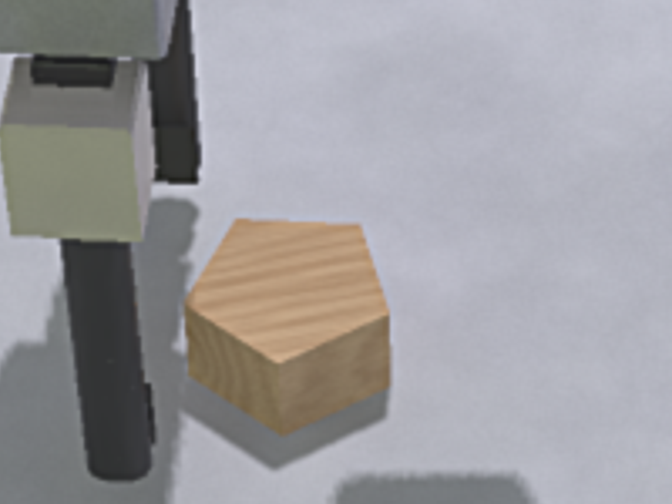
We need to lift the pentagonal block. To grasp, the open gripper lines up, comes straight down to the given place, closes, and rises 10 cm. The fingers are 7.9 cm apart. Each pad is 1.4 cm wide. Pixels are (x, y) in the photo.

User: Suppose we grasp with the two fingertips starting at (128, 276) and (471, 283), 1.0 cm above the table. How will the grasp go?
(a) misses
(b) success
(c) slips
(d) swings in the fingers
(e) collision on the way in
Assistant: b
